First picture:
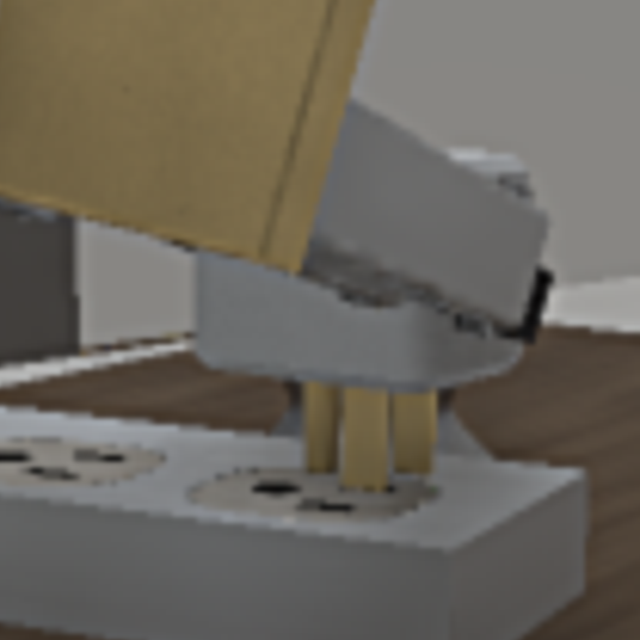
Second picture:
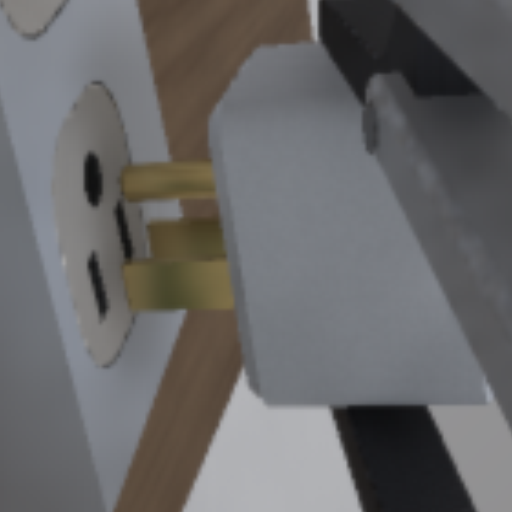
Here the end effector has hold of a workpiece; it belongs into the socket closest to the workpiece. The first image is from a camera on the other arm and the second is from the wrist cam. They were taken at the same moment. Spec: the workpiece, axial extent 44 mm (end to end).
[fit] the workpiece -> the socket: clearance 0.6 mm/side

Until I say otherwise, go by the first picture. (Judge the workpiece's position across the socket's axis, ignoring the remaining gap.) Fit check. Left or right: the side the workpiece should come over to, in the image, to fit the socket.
Left
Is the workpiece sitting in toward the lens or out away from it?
out
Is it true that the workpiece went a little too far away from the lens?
Yes
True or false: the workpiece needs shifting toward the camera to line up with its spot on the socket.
True
